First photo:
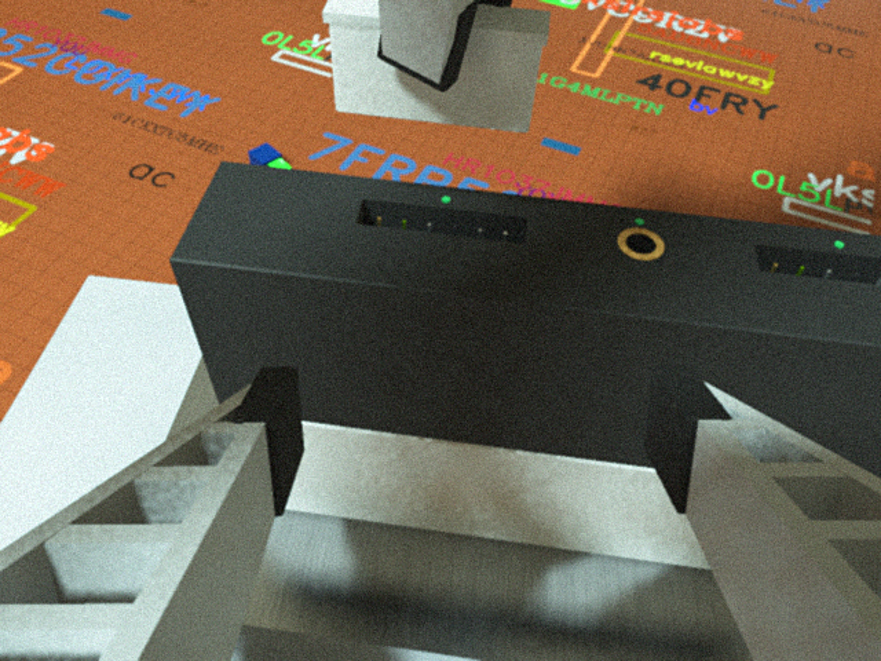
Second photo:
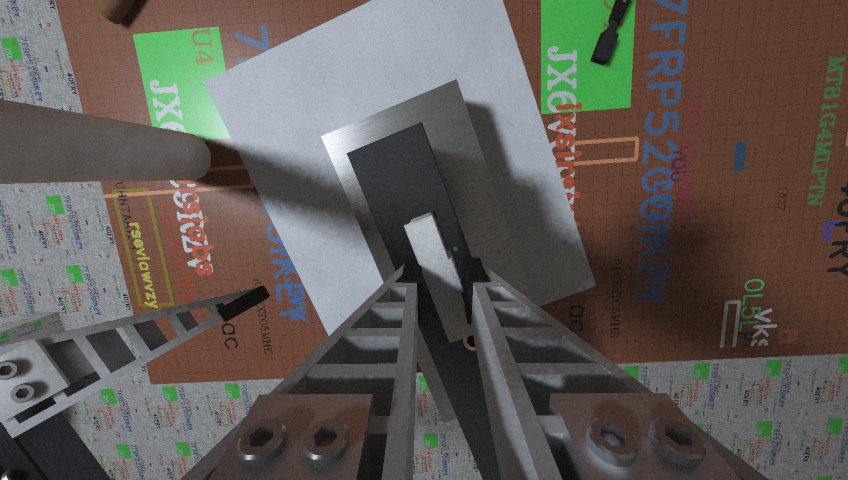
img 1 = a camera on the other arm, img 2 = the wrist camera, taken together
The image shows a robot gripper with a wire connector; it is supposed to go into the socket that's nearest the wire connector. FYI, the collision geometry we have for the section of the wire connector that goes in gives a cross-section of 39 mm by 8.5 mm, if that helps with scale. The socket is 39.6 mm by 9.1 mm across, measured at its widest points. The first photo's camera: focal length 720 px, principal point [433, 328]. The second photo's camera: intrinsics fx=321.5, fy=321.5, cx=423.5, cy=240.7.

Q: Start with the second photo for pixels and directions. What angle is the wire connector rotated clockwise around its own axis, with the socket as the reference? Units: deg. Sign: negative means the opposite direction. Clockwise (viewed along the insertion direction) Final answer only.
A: +1
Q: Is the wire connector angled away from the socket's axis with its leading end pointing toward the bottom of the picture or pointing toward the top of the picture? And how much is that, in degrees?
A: 0°
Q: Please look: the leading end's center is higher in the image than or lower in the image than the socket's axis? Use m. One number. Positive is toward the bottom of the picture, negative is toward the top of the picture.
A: -0.0028
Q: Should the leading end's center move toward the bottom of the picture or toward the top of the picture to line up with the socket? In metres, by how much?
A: Down, 0.0028 m
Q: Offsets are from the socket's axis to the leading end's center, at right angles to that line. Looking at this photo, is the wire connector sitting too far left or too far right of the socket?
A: It's sitting too far left.
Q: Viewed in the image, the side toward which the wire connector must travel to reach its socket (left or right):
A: Right
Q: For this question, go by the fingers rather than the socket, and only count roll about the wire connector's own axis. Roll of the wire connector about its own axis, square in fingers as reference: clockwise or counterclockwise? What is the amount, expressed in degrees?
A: Counterclockwise, 20°
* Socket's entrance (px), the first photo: [442, 220]
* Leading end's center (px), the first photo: [434, 111]
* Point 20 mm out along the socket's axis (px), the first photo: [446, 149]
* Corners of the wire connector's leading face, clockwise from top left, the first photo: [344, 89], [531, 110], [528, 134], [335, 112]
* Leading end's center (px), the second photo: [439, 264]
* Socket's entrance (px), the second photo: [440, 254]
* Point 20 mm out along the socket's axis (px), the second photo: [441, 265]
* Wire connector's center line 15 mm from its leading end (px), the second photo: [440, 276]
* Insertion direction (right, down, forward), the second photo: [0.03, -0.19, 0.98]
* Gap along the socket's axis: 0.0289 m
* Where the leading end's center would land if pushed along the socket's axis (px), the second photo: [438, 248]
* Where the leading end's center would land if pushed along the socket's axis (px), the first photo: [429, 218]
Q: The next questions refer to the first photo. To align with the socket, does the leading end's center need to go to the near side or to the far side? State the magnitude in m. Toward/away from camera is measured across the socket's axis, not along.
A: Near side, 0.0005 m
